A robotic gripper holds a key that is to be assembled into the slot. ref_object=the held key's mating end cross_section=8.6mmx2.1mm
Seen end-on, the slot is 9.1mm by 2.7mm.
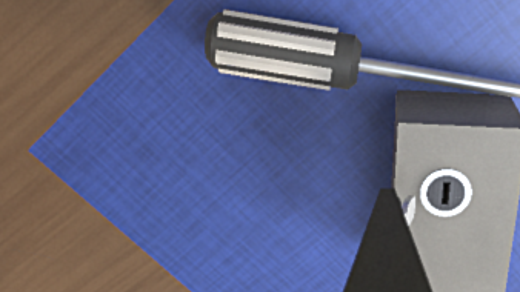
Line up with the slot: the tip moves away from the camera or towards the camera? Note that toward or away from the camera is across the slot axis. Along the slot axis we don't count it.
away
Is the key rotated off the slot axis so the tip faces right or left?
right
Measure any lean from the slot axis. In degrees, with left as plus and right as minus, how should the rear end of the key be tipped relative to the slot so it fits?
-10°
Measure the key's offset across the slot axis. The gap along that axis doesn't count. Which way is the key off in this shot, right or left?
It's off to the left.
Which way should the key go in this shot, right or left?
It should go right.
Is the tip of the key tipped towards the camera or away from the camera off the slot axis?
away
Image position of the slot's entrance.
[445, 193]
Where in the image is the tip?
[412, 202]
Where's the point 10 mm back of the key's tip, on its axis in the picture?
[407, 210]
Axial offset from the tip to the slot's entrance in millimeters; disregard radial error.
16.0 mm
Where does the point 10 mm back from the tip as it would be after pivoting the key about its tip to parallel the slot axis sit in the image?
[413, 214]
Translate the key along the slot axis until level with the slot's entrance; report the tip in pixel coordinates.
[411, 184]
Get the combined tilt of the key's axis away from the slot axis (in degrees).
13
